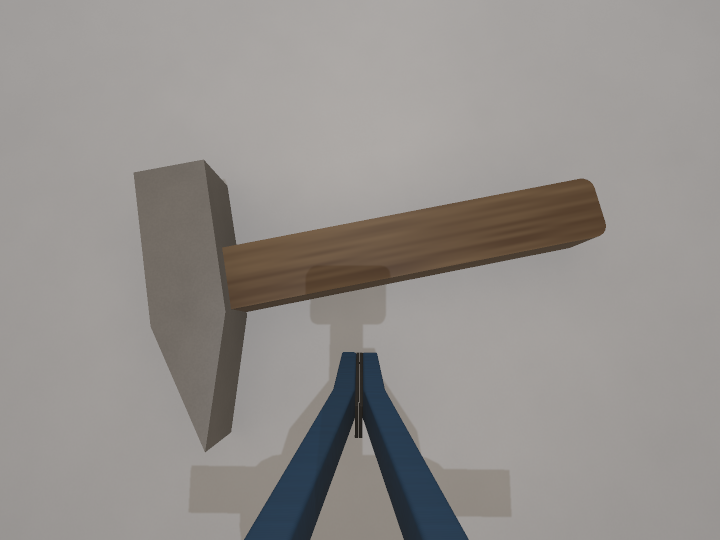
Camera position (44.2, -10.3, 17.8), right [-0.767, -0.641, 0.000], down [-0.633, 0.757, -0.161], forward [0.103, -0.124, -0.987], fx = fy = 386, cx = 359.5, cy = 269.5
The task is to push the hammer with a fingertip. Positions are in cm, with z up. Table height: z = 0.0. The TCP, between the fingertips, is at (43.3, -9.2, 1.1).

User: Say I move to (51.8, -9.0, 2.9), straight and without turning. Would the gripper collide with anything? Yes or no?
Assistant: Yes

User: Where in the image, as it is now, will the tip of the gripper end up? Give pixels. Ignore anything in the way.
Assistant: (193, 233)
